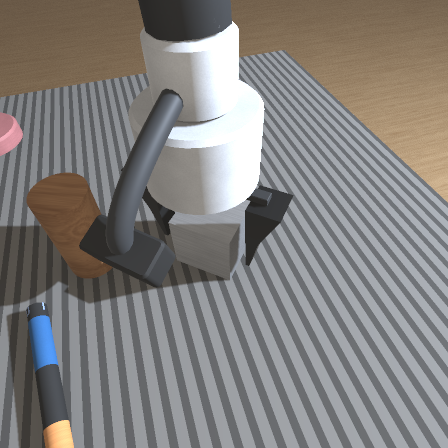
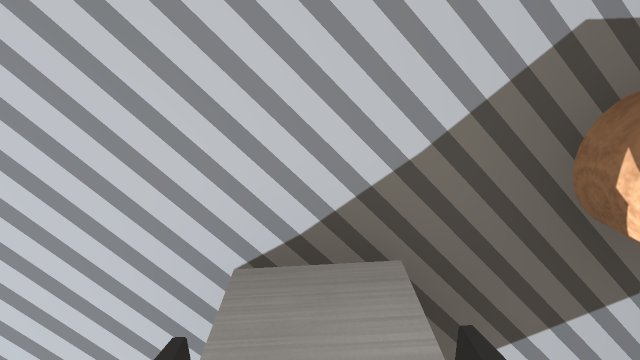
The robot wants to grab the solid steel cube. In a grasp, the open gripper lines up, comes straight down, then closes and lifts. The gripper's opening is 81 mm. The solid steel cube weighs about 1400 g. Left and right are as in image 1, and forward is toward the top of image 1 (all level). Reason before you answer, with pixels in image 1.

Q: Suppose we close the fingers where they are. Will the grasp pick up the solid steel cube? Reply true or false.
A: Open fingertips: (172, 230) and (248, 258)
Their height above the table: 19 mm
Way in: clear.
The fingers overlap it by 38 mm from their tips.
Width at the pads: 56 mm
Once gripped, the pads press on it head-on.
Weight: about 1400 g
Center of mass: (214, 230), 11 mm horizontally from the middle of where it's gripped
The pads can hold that.
Answer: true
